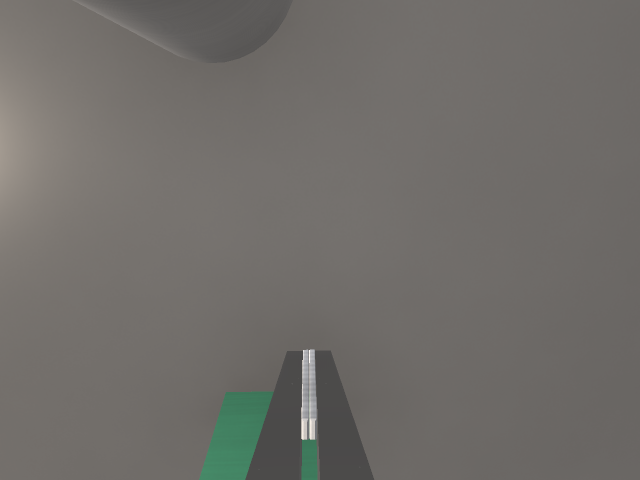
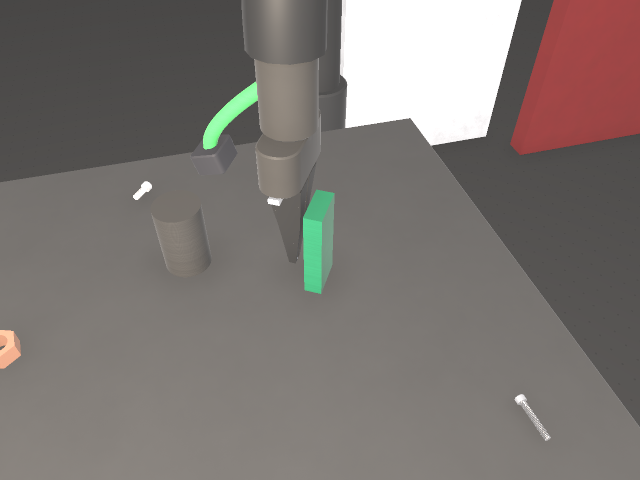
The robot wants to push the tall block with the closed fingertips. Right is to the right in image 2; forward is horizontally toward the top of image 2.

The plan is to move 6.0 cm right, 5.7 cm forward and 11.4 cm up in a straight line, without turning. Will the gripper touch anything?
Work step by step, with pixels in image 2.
Path of the gripper's tip: (294, 259) to (350, 145)
Height above the table: 1.0 cm to 12.5 cm
After 3.0 cm, a finger hits the tall block at (312, 197).
Answer: Yes
